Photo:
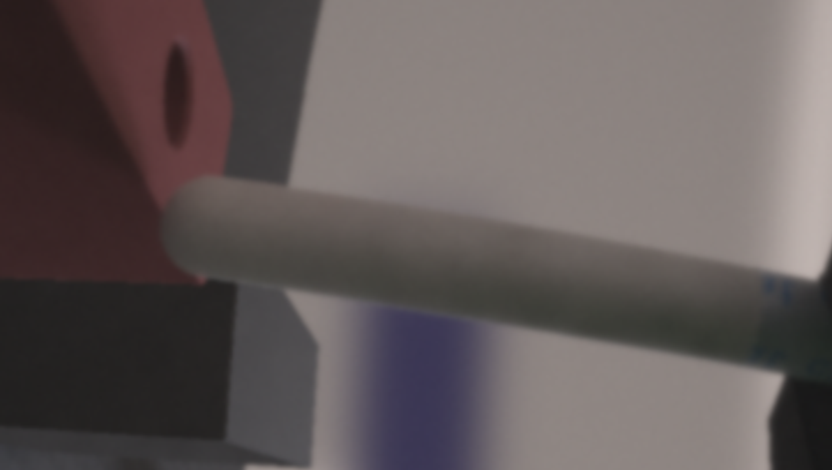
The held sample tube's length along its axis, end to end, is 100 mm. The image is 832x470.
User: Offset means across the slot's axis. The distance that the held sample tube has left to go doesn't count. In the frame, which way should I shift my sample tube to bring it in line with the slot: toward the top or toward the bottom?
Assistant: top

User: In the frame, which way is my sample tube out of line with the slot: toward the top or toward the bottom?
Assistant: bottom

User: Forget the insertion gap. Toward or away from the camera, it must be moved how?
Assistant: Away from the camera

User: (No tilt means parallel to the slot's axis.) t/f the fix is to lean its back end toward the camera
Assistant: false

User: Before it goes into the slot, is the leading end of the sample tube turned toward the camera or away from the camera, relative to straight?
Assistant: away

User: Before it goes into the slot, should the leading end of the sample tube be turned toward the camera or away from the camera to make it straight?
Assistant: toward

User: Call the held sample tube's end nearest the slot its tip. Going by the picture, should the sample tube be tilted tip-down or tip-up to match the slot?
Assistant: tip-down

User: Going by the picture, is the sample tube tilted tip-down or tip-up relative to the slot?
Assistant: tip-up
